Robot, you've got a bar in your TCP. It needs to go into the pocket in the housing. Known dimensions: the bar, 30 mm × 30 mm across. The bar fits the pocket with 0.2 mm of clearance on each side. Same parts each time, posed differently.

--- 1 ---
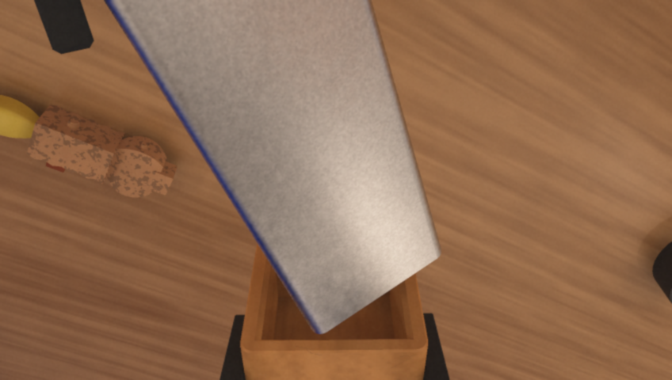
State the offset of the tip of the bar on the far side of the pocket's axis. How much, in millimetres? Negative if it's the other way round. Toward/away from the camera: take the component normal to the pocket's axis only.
-2.6
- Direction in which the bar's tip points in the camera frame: [0.30, 0.69, 0.66]

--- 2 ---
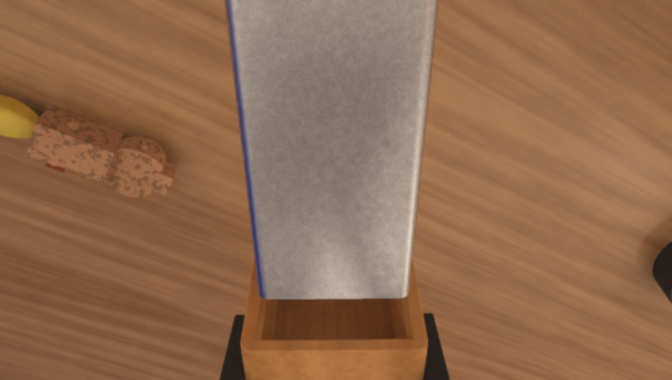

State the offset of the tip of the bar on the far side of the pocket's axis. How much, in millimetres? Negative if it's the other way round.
0.0
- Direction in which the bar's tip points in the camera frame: [0.00, 0.82, 0.57]
